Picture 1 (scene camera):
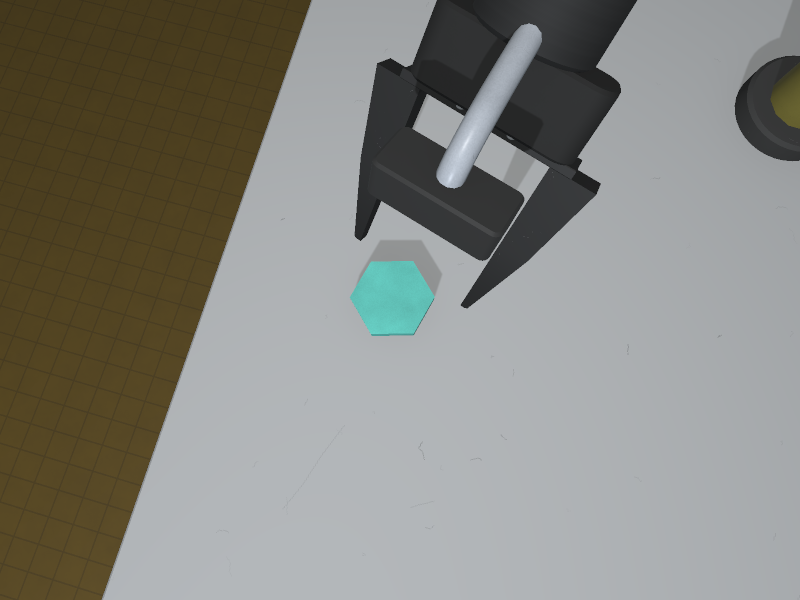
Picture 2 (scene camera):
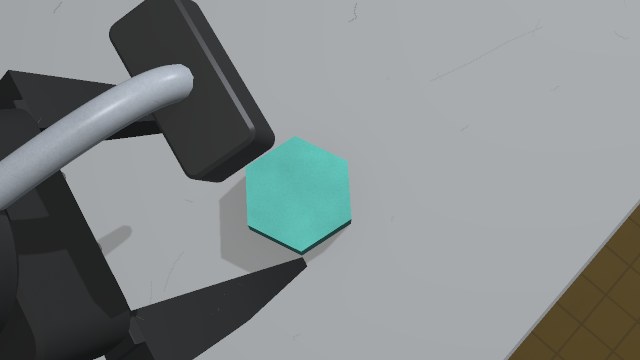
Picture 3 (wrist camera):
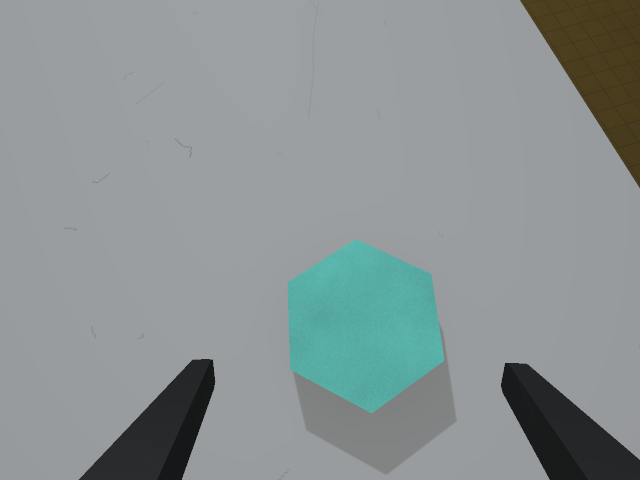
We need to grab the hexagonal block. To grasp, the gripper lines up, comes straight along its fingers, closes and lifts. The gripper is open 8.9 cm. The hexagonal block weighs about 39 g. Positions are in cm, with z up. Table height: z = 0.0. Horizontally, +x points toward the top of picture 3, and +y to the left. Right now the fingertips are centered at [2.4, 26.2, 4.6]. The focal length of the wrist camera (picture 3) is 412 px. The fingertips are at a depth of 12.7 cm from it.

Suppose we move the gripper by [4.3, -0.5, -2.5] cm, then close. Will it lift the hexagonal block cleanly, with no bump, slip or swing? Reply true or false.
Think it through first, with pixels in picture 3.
Open fingertips: [251, 261] and [473, 263]
Their height above the table: 2.1 cm
Way in: clear.
Between the pads: nothing. They close 0.4 cm short of it.
Answer: false
